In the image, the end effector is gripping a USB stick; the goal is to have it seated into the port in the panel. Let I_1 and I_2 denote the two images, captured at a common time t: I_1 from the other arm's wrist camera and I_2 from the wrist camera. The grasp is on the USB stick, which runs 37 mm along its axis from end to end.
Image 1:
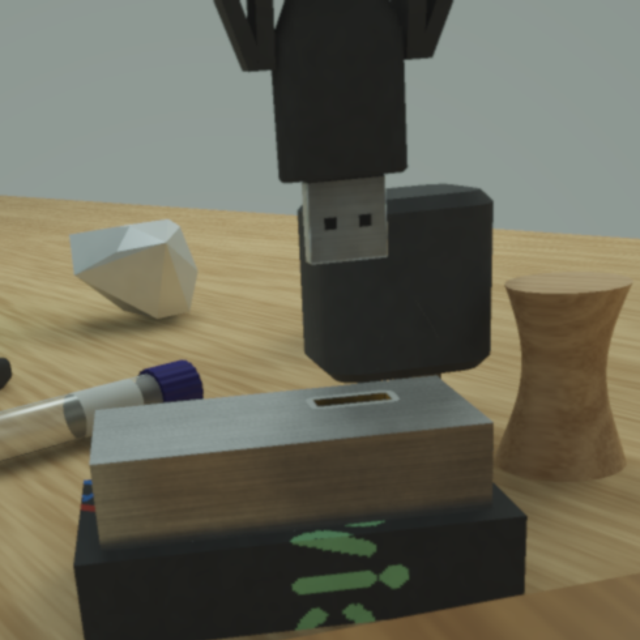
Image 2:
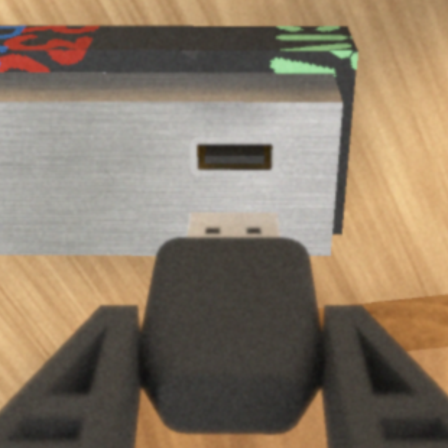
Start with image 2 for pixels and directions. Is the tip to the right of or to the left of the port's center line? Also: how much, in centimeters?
Left, 0.01 cm

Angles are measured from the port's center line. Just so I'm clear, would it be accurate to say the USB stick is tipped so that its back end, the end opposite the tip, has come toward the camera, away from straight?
Yes

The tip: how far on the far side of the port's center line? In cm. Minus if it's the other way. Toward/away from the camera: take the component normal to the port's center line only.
-0.01
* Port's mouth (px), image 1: [352, 399]
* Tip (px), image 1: [346, 259]
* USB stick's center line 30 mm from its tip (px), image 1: [336, 47]
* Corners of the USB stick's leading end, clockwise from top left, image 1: [305, 262], [381, 255], [388, 256], [310, 264]
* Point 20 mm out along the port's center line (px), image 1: [348, 275]
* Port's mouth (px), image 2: [234, 156]
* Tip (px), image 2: [233, 226]
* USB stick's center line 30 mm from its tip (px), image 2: [231, 358]
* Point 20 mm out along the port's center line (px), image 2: [234, 218]
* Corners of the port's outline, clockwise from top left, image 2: [196, 143], [272, 143], [272, 170], [197, 170]
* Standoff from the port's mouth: 2.23 cm
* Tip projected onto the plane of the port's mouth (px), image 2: [234, 156]
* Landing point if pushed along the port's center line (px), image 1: [351, 399]
